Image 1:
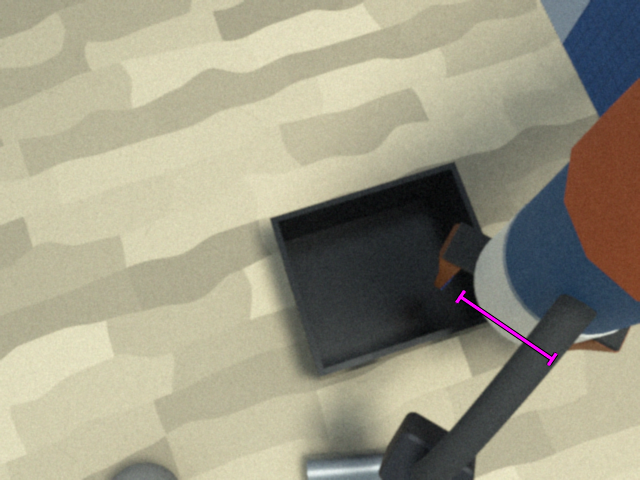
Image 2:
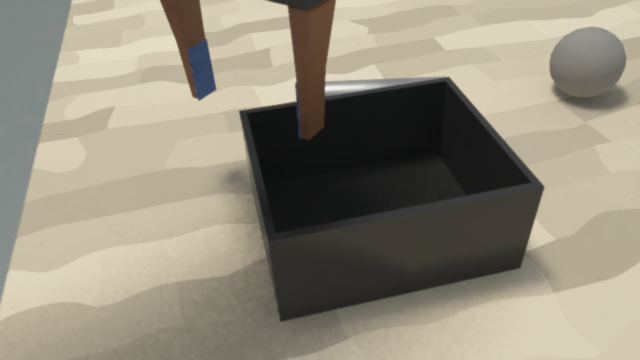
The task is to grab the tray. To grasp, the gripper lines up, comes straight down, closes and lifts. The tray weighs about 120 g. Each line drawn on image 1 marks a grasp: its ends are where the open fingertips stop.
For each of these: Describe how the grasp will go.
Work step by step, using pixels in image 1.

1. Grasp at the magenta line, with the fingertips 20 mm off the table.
Open fingertips: [460, 296] and [552, 359]
Way in: clear.
The fingers overlap it by 36 mm from their tips.
Width at the pads: 12 mm
Once gripped, the pads press on it about 20° from head-on.
Weight: about 120 g
Center of mass: [384, 275], 77 mm horizontally from the middle of where it's gripped
The pads can hold that.
Answer: It's held firmly, and lifts cleanly.
